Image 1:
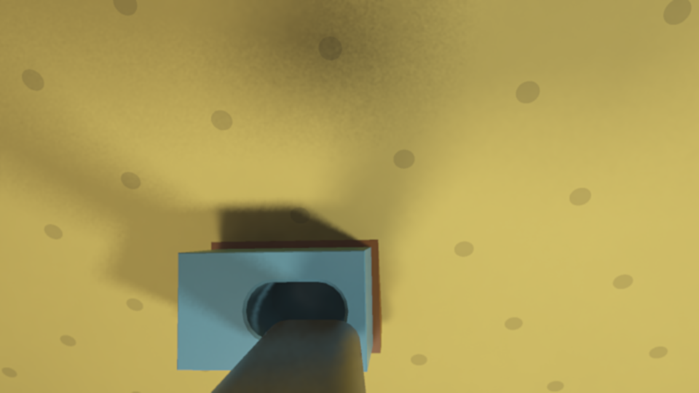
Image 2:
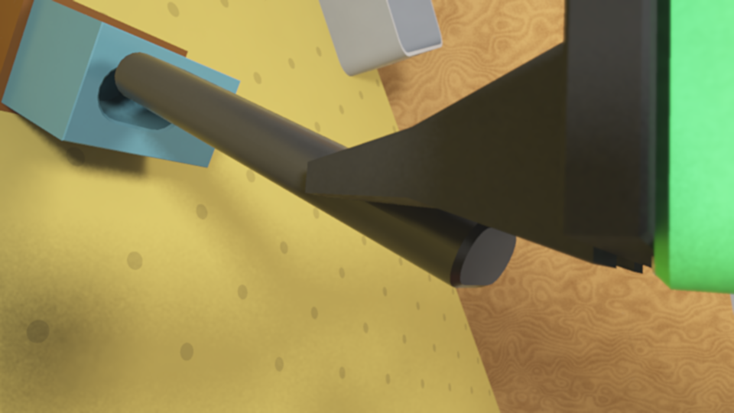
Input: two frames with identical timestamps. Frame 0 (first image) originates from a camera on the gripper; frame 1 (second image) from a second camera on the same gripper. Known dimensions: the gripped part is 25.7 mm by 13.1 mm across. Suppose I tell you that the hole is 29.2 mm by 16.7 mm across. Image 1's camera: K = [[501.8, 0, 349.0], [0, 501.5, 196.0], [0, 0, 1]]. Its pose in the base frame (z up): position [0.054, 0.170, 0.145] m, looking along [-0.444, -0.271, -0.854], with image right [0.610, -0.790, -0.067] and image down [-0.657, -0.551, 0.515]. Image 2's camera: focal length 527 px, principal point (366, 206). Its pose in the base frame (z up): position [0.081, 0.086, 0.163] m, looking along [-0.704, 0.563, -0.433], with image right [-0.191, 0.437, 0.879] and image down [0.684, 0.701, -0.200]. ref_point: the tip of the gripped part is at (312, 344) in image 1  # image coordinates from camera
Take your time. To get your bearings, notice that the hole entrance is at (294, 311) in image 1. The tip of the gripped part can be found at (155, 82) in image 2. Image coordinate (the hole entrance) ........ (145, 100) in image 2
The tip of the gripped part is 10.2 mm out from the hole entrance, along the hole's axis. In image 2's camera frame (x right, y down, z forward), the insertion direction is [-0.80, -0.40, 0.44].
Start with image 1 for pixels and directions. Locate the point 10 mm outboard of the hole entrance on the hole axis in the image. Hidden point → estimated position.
(287, 317)
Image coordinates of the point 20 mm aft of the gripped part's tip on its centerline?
(305, 362)
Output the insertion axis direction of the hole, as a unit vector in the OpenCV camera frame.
[0.09, 0.07, 0.99]
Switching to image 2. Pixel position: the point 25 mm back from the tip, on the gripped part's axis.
(208, 109)
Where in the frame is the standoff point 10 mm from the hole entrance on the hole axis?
(165, 111)
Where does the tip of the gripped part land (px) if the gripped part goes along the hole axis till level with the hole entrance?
(134, 72)
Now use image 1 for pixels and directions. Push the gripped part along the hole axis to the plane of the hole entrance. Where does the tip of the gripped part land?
(318, 336)
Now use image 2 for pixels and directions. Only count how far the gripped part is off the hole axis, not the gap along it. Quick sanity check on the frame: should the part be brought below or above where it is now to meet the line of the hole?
Below
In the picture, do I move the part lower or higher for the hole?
Move it lower in the picture.
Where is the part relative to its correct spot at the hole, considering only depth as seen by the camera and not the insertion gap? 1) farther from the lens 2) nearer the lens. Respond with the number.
2
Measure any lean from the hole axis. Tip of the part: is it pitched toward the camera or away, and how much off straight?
Away, 5.2°
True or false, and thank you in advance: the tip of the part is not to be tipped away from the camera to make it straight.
True
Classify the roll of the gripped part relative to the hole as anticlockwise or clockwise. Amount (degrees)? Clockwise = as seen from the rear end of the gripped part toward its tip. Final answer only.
0.9 degrees clockwise
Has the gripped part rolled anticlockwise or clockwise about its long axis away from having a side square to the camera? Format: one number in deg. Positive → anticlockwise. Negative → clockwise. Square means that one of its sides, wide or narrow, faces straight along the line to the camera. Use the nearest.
+6.5
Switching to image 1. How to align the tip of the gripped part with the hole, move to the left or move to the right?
Left
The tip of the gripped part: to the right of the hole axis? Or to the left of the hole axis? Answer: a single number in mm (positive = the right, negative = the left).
+7
